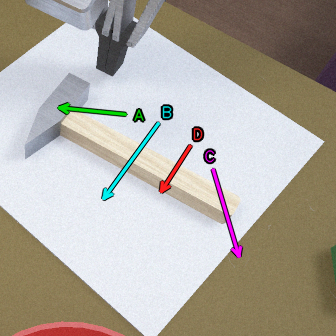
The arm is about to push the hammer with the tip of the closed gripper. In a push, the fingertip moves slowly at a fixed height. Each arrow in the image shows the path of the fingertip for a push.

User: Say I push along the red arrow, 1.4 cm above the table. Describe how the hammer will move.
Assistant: It slides, and turns clockwise by about 20° (seen from above).
